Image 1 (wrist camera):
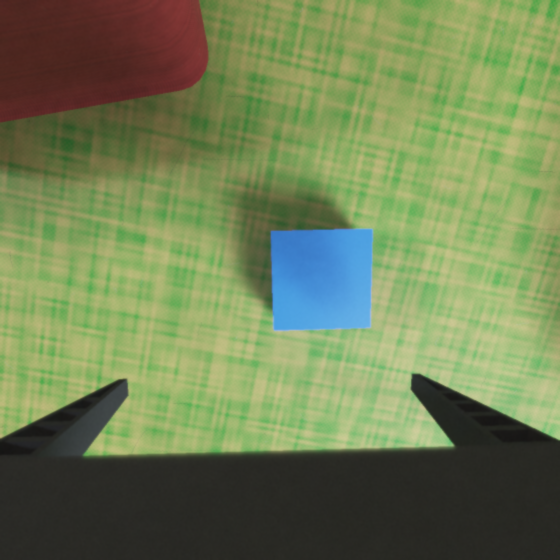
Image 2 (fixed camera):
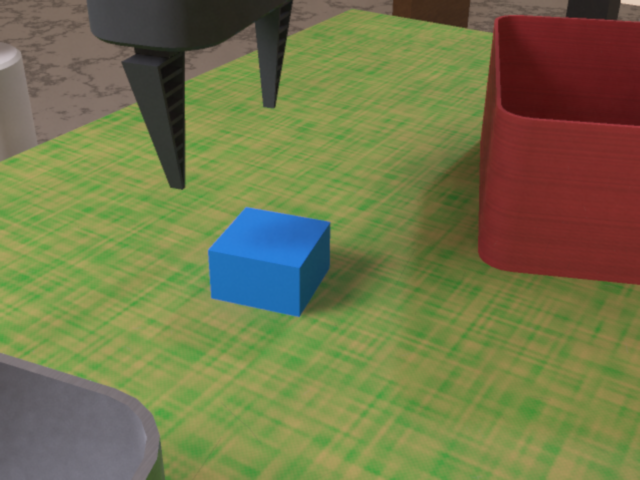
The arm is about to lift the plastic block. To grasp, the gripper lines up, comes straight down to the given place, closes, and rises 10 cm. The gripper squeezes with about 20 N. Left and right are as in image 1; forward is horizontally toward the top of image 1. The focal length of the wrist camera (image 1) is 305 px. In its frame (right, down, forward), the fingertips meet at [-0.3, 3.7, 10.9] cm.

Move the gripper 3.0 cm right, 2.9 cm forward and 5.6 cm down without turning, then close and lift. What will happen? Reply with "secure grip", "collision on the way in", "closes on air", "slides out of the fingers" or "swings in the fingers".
secure grip
